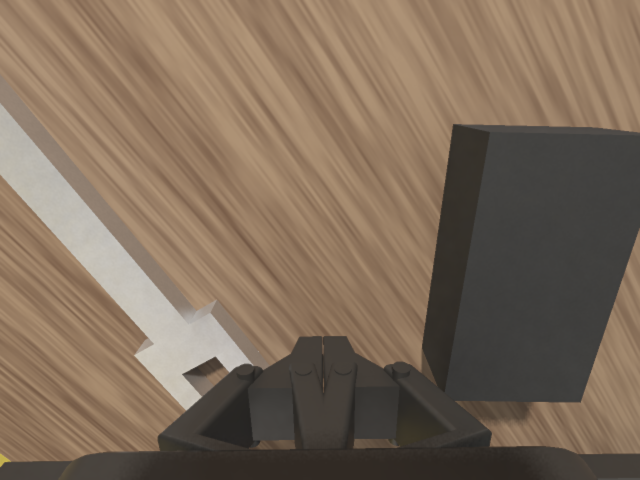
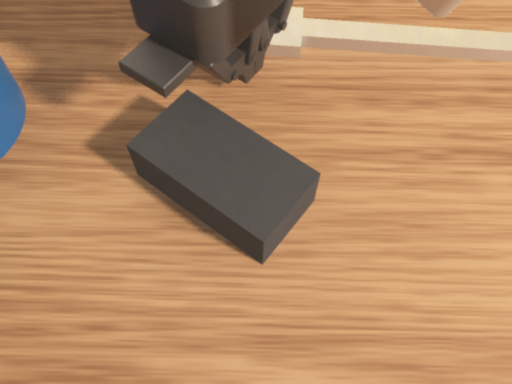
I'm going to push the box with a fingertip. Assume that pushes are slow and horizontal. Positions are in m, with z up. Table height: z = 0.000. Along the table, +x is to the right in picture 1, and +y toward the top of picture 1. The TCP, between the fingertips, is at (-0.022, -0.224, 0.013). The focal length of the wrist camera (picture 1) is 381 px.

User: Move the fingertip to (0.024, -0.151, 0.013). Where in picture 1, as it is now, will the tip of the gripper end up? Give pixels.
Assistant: (511, 114)

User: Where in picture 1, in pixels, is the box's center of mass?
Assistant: (517, 265)

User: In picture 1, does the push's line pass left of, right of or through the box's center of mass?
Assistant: Left of it

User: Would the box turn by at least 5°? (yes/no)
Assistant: yes

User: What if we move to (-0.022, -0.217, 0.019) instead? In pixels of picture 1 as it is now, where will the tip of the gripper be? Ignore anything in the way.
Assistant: (323, 352)

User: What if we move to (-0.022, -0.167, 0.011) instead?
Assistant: (323, 177)

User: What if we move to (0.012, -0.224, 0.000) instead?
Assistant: (420, 335)
